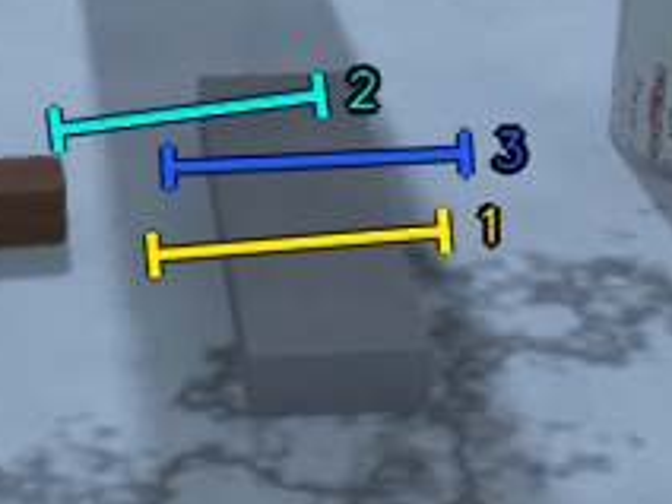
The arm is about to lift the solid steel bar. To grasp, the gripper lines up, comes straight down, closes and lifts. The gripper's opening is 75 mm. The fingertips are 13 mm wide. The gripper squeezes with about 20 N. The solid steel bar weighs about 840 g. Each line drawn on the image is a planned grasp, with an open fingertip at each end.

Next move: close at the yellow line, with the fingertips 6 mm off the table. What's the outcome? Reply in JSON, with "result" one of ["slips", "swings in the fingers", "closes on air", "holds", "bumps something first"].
{"result": "holds"}
